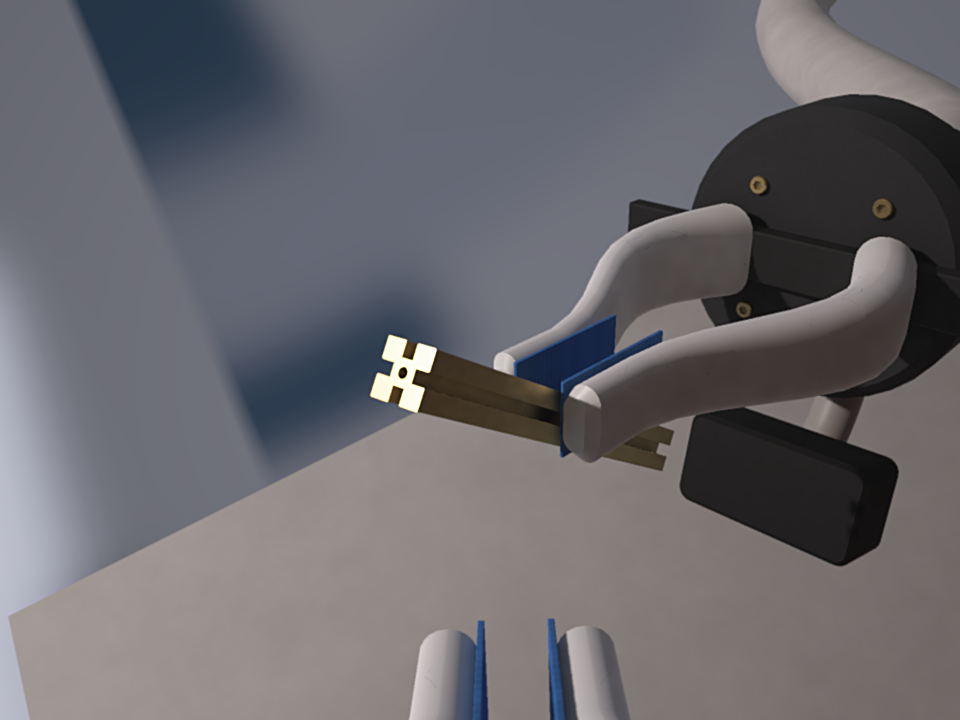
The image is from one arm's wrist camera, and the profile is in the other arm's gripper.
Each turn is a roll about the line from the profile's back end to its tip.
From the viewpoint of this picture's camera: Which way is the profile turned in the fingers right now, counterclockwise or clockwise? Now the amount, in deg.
6 degrees counterclockwise
